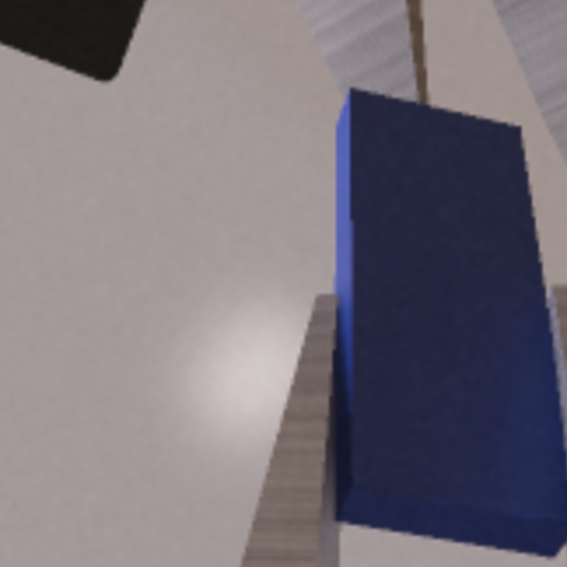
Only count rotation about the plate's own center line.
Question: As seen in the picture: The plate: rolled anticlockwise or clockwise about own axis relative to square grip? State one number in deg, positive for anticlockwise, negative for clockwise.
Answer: -21
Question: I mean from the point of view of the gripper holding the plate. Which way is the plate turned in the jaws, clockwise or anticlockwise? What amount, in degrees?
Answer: Clockwise, 21 degrees
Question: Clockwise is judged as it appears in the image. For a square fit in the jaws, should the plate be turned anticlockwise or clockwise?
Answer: Anticlockwise
